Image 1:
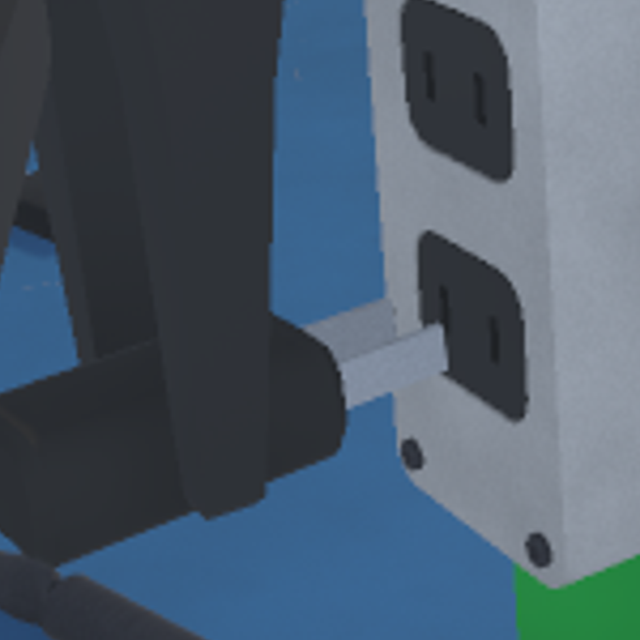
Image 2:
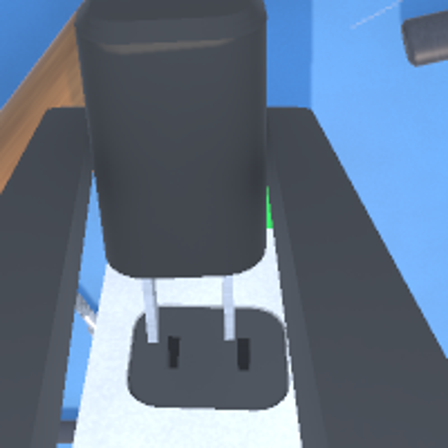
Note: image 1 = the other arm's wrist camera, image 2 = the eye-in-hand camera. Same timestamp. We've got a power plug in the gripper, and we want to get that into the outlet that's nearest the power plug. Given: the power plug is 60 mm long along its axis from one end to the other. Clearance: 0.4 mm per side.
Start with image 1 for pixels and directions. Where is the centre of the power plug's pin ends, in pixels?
(418, 332)
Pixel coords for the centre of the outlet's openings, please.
(469, 324)
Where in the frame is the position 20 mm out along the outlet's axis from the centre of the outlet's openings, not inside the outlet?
(343, 366)
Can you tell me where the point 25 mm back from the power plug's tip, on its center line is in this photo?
(256, 392)
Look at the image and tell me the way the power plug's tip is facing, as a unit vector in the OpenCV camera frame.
[0.82, -0.21, 0.53]
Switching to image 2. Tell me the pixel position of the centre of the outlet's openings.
(208, 353)
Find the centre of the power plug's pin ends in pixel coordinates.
(191, 328)
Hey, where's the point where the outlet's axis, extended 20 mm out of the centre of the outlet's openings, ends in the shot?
(207, 271)
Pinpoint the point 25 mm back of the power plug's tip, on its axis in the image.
(183, 211)
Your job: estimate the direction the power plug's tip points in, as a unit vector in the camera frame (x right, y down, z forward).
[0.05, 0.86, 0.50]
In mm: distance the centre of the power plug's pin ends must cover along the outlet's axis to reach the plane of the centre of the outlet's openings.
9.7 mm
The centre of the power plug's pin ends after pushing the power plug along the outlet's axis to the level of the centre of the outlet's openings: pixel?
(192, 366)
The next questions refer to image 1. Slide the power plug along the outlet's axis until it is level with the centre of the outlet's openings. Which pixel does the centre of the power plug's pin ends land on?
(478, 312)
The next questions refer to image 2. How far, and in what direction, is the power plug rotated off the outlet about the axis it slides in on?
3 degrees counterclockwise
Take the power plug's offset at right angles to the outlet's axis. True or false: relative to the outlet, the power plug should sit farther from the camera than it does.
True
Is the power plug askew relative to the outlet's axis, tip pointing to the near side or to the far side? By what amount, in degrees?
1° to the near side
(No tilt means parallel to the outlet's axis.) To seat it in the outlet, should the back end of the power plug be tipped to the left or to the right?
right
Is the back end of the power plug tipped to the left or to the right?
left
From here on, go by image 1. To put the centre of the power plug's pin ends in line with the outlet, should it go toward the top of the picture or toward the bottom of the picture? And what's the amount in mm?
1.2 mm down
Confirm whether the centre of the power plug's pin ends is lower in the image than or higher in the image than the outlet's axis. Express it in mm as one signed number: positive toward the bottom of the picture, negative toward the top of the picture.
-1.2
